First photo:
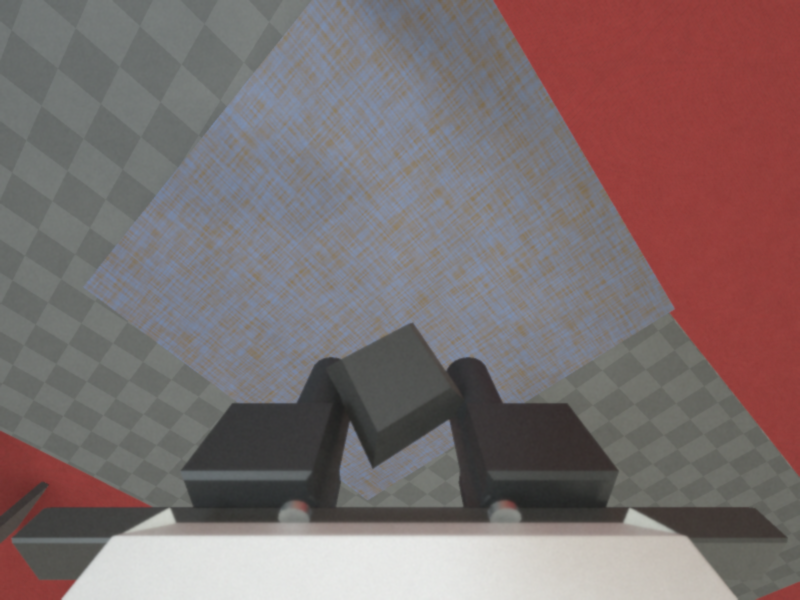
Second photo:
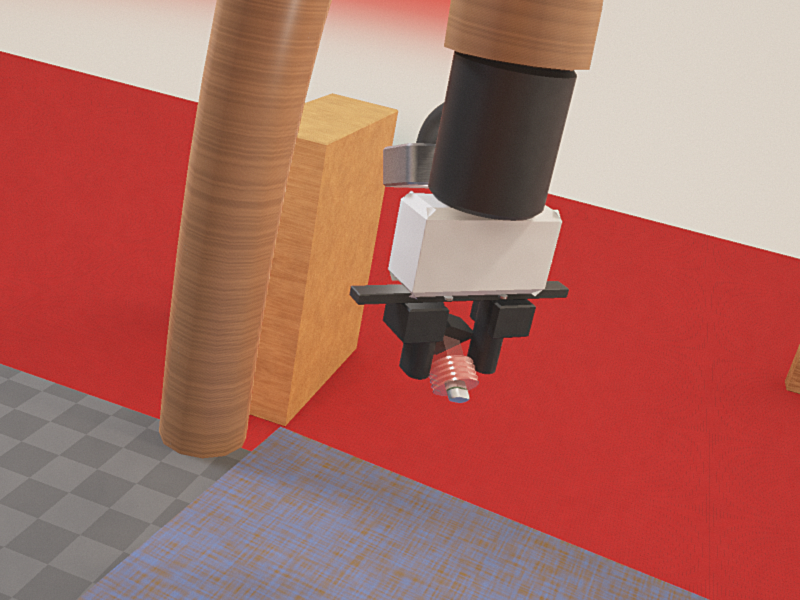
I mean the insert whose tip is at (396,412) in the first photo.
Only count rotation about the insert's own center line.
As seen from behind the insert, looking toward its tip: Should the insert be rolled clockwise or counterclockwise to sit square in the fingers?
Clockwise
